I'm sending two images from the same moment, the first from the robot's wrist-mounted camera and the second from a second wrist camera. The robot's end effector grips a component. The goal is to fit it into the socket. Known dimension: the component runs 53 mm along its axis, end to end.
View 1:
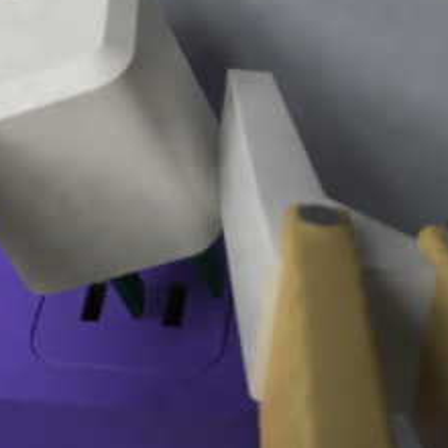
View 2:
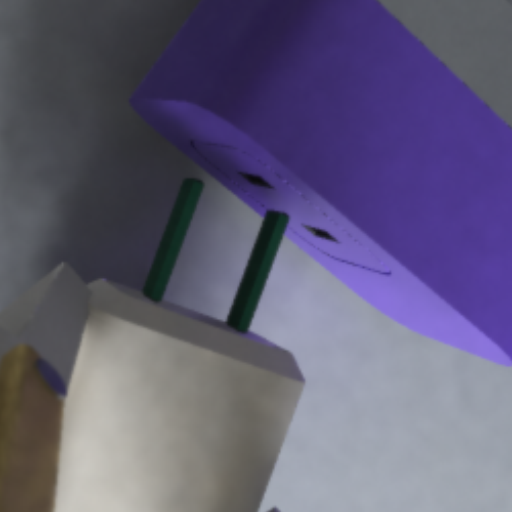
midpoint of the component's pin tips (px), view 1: (179, 293)
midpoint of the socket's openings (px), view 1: (134, 302)
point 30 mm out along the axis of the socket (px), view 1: (105, 160)
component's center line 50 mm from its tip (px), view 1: (32, 44)
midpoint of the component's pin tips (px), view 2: (237, 195)
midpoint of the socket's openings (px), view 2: (288, 207)
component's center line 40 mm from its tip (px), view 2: (134, 472)
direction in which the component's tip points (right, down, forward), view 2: [0.35, -0.94, 0.01]
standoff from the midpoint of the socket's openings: 3.4 mm
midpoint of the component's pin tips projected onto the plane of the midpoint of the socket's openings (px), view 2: (251, 175)
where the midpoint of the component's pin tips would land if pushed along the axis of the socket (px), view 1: (182, 308)
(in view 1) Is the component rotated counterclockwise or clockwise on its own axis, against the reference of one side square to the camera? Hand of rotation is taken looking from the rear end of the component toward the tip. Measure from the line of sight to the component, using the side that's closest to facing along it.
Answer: clockwise
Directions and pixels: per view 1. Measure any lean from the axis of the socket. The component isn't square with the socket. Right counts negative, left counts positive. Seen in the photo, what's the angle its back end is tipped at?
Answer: 15.4°
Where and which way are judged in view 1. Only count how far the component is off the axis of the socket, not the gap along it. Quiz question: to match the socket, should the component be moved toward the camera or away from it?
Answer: Away from it
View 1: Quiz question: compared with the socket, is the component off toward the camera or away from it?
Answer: Toward it
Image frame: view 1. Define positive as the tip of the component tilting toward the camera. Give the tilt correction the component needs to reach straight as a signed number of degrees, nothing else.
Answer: -4.8
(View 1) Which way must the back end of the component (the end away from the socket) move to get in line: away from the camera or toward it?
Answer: Toward it
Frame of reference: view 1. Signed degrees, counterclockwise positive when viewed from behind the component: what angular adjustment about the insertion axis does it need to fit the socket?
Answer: -8.6
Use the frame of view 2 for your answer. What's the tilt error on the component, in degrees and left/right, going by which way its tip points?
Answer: 14.9° left
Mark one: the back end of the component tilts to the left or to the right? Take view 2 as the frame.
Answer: right
